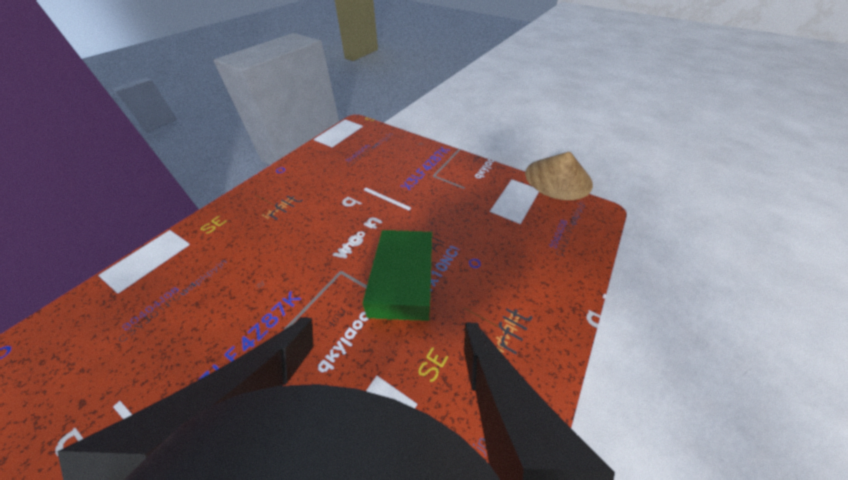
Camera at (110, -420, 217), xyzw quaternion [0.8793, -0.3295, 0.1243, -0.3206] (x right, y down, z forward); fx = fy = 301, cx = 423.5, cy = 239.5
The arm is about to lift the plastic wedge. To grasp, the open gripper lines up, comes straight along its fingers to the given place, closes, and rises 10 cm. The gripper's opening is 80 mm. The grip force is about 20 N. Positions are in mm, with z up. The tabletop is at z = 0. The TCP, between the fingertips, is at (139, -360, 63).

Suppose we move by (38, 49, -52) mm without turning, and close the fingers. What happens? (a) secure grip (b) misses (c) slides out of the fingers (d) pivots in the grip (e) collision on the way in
a

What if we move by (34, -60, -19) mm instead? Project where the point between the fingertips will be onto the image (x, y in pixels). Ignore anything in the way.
(511, 391)

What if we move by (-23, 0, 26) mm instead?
(340, 344)

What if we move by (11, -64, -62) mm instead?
(475, 442)

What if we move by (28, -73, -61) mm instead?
(506, 433)

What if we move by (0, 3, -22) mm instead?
(388, 347)

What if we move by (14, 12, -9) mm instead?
(396, 311)

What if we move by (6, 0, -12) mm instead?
(398, 336)
